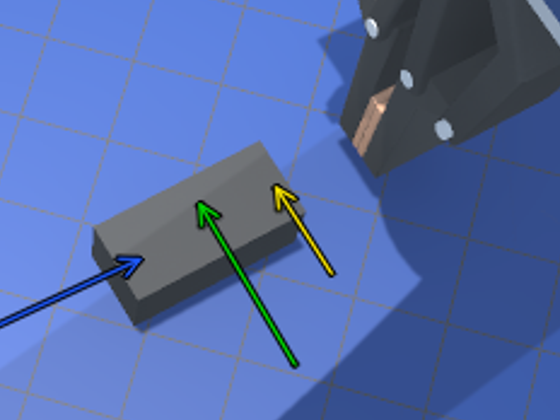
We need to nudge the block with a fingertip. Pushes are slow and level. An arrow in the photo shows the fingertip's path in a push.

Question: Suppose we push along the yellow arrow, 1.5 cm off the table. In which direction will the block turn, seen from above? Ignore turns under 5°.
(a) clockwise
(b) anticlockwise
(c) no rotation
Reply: b

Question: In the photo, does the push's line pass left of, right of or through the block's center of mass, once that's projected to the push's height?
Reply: Right of it

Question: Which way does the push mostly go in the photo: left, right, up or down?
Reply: up

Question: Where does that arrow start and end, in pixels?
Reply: From (331, 273) to (276, 187)
